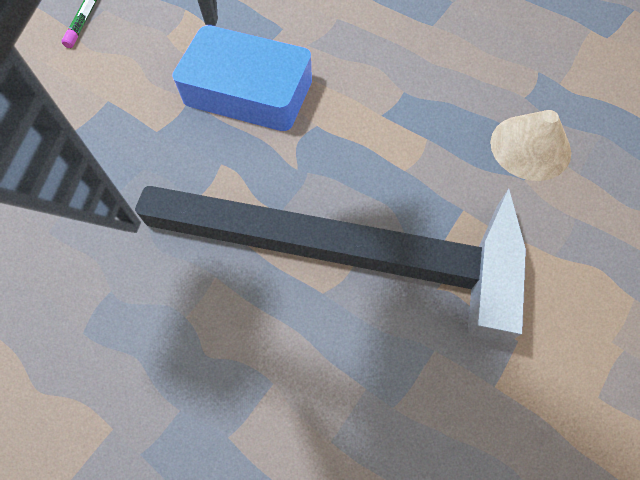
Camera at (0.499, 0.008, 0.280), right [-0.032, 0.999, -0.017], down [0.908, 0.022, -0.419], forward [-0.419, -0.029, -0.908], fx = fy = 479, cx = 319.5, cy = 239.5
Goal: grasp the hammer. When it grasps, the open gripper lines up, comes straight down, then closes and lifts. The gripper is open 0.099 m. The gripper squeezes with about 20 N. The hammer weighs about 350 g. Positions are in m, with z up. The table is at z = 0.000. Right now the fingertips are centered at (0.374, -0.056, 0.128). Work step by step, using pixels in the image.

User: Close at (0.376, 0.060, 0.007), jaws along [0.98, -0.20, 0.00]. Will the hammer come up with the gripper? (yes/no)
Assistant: Open fingertips: (404, 322) and (428, 180)
Their height above the table: 0.007 m
Way in: clear.
The fingers overlap it by 0.010 m from their tips.
Width at the pads: 0.021 m
Once gripped, the pads press on it about 5° from head-on.
Weight: about 350 g
Center of mass: (469, 269), 0.032 m horizontally from the middle of where it's gripped
The pads can hold that.
Answer: yes
